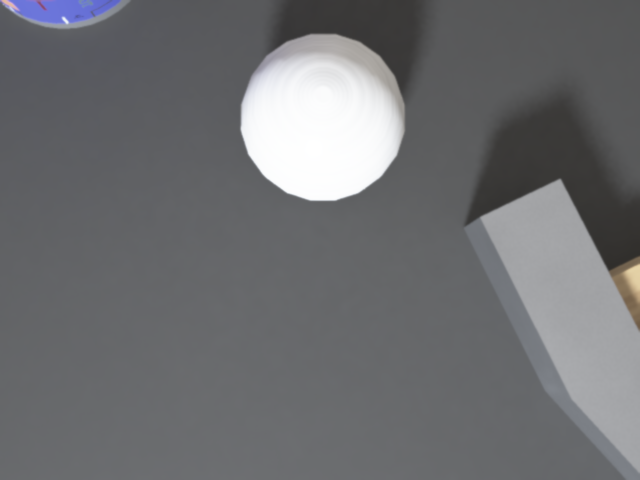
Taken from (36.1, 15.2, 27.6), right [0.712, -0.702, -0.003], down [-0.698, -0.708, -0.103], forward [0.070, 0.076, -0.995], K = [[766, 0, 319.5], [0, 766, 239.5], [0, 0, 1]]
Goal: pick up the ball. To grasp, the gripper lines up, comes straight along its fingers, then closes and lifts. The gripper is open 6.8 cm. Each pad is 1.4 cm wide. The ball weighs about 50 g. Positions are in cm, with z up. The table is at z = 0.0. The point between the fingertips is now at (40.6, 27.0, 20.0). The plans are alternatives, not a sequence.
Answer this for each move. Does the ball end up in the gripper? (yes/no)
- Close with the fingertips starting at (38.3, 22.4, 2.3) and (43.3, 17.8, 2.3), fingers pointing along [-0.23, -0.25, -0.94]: yes
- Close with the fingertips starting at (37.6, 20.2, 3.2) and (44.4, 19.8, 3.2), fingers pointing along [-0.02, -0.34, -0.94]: yes
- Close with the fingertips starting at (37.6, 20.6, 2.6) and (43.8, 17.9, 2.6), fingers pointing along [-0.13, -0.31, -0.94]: yes
